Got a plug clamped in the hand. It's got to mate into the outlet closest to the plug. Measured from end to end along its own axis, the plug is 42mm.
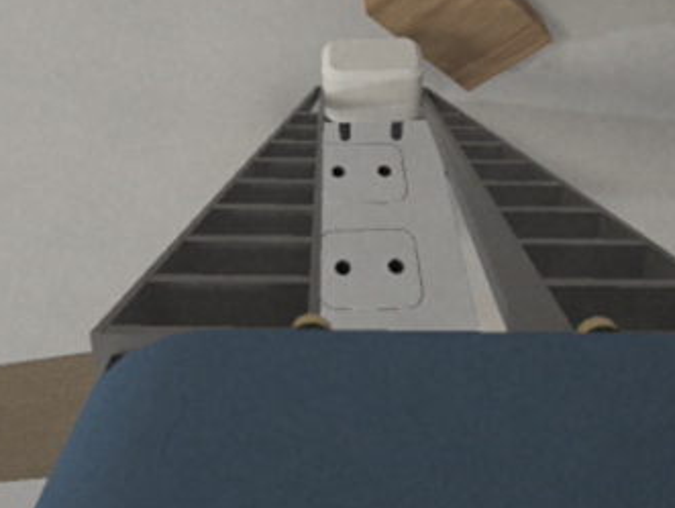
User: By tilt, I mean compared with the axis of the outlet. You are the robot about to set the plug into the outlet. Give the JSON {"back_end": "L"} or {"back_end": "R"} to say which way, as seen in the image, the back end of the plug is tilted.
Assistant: {"back_end": "L"}
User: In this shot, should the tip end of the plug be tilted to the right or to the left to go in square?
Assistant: It should be tilted to the left.
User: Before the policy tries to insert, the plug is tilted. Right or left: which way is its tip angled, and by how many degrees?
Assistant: Right, 3 degrees
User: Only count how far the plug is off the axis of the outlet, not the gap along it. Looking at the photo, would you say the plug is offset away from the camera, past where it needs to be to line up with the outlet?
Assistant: No
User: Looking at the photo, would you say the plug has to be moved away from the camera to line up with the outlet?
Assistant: Yes
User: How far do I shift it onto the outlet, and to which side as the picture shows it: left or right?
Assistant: 2.4 mm to the left
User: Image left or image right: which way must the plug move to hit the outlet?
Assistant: Image left
